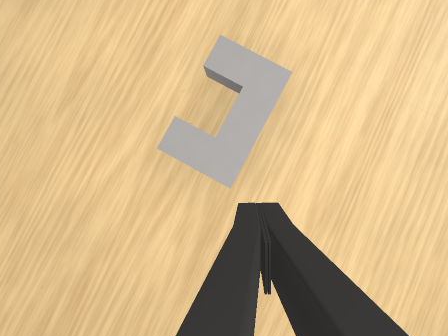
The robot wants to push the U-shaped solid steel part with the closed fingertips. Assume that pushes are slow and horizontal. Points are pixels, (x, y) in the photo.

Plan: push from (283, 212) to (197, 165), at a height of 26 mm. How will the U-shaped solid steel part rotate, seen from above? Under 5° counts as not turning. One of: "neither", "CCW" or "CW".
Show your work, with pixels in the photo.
In the photo, it goes mostly left.
The center of mass is at (230, 115).
The push's line passes below the center of mass.
Pushing left, below the center of mass, turns it clockwise.
Answer: CW
